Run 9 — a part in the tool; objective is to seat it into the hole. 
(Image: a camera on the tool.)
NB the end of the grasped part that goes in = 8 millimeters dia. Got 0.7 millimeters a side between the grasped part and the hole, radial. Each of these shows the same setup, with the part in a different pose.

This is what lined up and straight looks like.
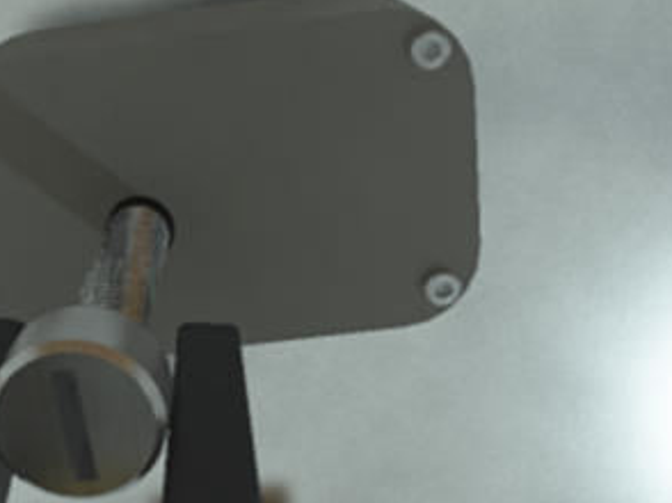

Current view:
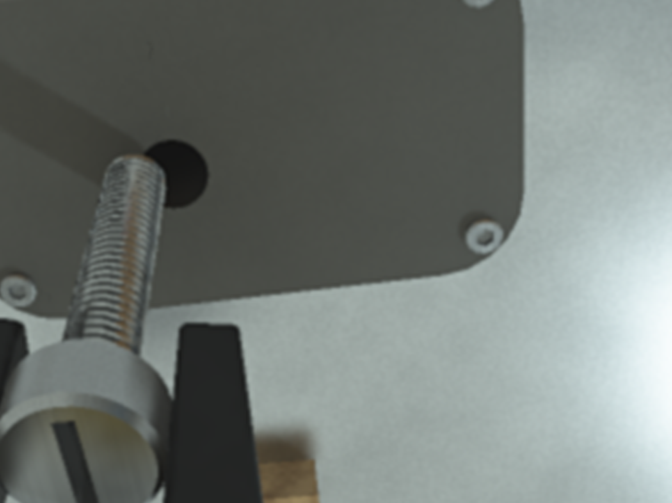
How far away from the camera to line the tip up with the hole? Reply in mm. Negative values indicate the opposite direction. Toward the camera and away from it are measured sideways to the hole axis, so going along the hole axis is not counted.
-2
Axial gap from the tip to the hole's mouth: 2 mm
